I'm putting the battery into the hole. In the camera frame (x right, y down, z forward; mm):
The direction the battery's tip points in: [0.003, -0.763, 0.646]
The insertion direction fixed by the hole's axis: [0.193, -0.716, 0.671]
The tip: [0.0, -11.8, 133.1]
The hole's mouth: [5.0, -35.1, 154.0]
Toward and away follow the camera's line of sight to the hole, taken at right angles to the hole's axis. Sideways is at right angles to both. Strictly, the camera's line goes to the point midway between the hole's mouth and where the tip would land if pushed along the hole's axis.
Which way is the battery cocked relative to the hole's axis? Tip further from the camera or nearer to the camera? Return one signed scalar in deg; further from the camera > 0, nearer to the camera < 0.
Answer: 0

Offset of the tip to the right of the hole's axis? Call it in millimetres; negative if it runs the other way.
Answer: 1.2

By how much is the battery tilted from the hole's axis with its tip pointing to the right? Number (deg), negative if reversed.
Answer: -11
